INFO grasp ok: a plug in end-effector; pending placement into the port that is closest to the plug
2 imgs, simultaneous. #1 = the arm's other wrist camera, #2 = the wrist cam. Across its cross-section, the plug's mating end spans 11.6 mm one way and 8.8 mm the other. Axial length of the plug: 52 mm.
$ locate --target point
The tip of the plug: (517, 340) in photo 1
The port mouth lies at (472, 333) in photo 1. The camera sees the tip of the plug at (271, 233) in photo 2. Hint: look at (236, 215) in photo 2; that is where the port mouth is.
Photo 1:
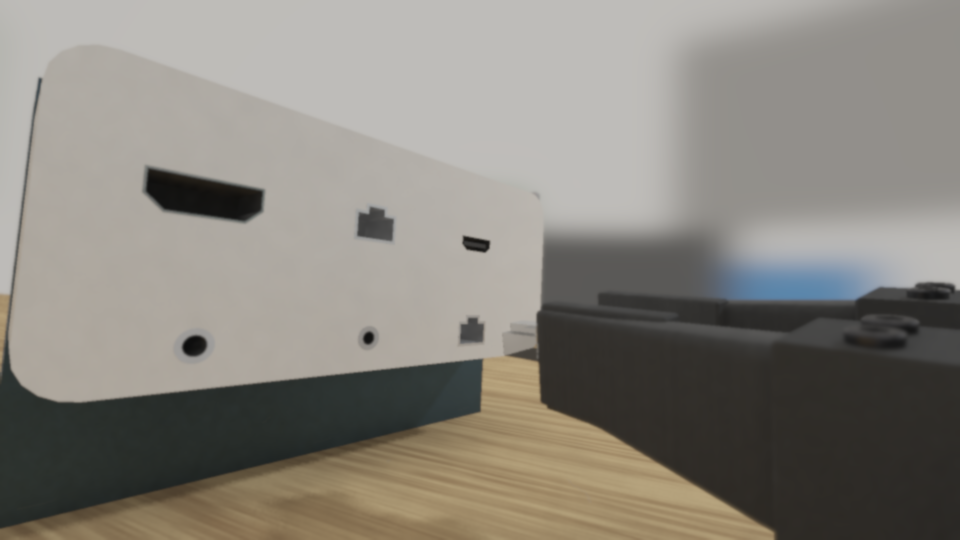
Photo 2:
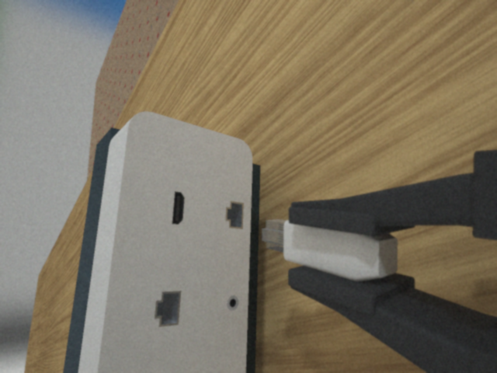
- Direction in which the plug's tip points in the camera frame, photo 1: [-0.63, 0.04, 0.78]
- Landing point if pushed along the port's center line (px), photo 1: (451, 331)
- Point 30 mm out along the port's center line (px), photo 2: (277, 209)
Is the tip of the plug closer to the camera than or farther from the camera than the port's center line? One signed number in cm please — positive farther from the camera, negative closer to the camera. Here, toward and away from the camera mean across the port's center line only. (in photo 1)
-1.00
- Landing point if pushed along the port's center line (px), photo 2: (234, 234)
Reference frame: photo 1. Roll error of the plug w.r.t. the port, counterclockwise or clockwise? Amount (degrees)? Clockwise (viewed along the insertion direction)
Counterclockwise, 9°
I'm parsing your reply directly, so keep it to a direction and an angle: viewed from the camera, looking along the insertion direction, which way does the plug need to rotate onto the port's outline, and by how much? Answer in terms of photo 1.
clockwise 9°
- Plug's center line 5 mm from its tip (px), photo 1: (529, 341)
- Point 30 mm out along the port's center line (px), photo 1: (542, 342)
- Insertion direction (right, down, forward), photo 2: [-0.61, 0.15, 0.78]
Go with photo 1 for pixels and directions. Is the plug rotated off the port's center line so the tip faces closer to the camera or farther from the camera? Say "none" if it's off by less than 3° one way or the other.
Farther
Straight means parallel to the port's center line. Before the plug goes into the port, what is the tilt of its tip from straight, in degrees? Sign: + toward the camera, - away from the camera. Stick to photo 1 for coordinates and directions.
-9°
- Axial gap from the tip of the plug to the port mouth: 2.79 cm
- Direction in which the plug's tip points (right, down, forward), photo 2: [-0.59, -0.01, 0.81]
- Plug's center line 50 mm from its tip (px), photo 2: (383, 256)
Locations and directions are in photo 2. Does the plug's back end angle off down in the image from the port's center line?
Yes
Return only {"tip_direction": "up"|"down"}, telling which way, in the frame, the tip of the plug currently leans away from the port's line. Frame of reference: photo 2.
{"tip_direction": "up"}
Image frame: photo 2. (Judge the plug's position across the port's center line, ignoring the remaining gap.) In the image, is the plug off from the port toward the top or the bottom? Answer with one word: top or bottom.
bottom
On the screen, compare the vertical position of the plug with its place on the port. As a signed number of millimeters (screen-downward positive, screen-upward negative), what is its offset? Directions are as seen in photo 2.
+9.7 mm
